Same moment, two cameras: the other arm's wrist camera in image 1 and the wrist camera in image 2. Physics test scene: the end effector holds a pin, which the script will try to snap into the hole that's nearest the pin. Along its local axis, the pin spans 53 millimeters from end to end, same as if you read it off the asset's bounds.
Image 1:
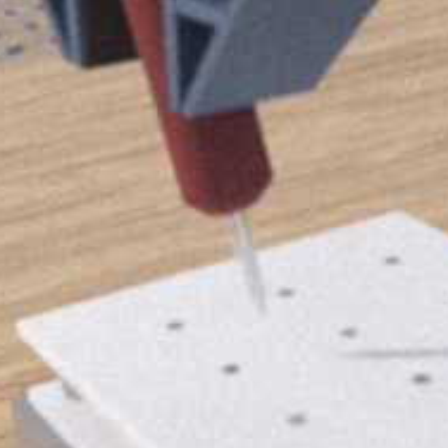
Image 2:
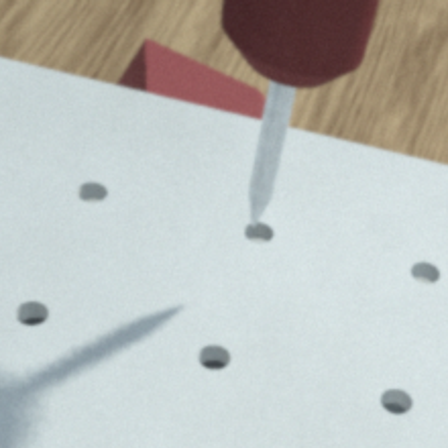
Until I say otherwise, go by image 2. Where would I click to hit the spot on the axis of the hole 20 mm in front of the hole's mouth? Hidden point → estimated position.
(274, 13)

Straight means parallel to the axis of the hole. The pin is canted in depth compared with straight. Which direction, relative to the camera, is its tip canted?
Toward the camera

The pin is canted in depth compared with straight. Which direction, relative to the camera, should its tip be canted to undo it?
Away from the camera

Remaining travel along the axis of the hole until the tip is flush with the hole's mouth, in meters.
0.0048 m

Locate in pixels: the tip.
(253, 225)

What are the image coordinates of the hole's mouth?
(258, 232)

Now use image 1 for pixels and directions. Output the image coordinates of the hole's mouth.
(232, 369)

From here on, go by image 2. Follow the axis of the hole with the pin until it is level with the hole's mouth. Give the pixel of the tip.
(250, 269)

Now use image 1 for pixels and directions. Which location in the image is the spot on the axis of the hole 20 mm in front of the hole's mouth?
(214, 201)

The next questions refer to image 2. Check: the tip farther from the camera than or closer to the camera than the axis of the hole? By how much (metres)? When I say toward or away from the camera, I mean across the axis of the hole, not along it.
0.0047 m closer

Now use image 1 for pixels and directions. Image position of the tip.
(264, 317)

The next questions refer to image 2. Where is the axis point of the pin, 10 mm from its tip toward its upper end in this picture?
(277, 112)

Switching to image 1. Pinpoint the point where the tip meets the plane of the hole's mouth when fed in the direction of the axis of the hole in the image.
(268, 356)

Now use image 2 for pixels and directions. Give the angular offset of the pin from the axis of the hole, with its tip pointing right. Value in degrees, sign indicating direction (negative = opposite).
-7.1

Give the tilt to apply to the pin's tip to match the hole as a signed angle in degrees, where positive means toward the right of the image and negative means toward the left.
+7.1°

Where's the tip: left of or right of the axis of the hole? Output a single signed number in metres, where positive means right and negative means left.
-0.0005

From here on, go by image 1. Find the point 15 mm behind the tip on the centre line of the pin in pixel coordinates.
(229, 194)

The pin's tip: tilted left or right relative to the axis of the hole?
Right

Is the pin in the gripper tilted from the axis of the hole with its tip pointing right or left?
Right
